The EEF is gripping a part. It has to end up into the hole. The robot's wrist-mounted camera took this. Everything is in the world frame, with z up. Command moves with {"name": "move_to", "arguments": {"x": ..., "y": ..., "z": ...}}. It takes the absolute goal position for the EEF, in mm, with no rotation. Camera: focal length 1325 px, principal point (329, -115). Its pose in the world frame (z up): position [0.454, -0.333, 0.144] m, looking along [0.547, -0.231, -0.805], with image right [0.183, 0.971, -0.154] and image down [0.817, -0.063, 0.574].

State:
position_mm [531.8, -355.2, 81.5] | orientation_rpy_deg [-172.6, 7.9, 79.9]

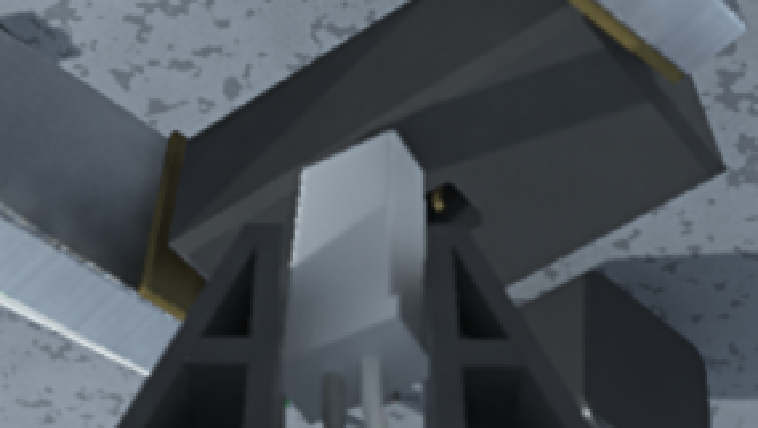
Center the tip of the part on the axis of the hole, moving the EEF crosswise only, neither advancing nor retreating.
{"name": "move_to", "arguments": {"x": 539.8, "y": -350.9, "z": 81.7}}
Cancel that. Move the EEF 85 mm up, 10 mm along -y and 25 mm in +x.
{"name": "move_to", "arguments": {"x": 556.8, "y": -365.2, "z": 166.5}}
